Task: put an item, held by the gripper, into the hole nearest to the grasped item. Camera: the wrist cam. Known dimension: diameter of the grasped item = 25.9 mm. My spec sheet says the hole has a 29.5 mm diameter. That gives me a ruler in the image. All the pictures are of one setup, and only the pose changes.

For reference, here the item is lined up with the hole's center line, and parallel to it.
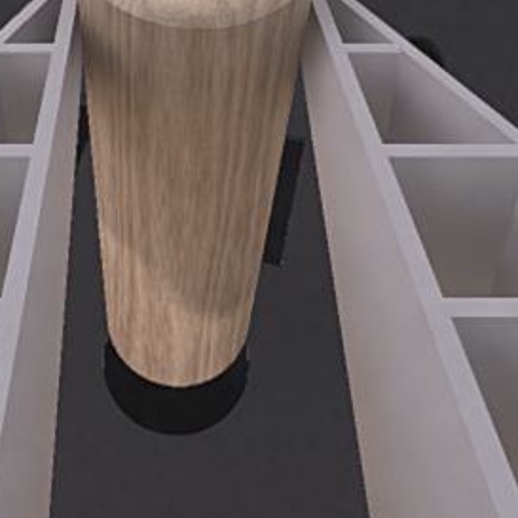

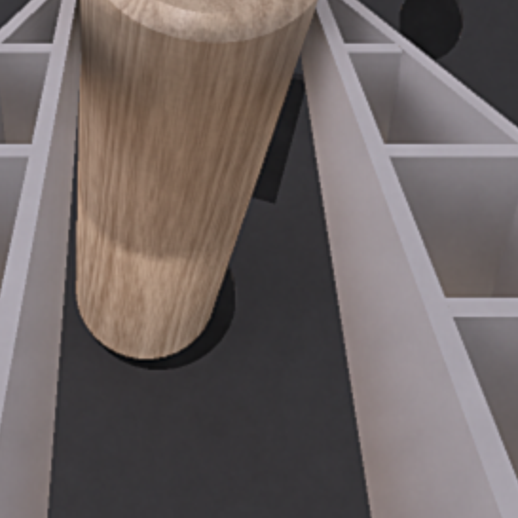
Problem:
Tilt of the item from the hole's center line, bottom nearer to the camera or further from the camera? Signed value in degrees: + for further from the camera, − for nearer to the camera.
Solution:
+4
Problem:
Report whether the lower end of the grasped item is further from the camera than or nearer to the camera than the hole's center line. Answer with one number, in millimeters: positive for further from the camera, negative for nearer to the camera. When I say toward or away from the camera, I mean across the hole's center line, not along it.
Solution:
-0.5
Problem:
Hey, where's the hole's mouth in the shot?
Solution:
[158, 292]

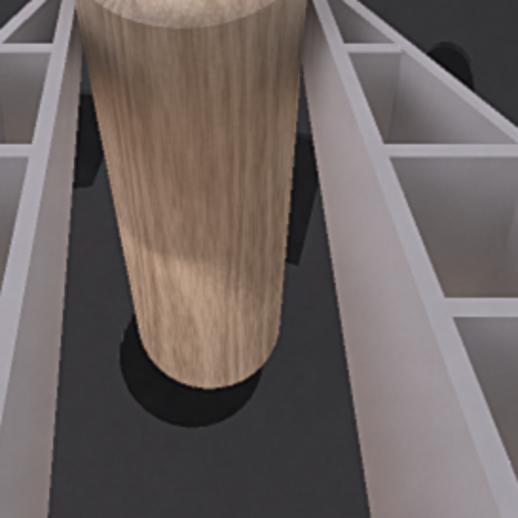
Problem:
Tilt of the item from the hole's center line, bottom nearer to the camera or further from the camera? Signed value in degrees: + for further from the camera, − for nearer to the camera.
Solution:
0
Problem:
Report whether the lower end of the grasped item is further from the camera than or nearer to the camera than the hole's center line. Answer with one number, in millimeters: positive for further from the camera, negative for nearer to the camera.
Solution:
-2.3
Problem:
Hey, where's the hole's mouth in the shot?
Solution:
[191, 352]
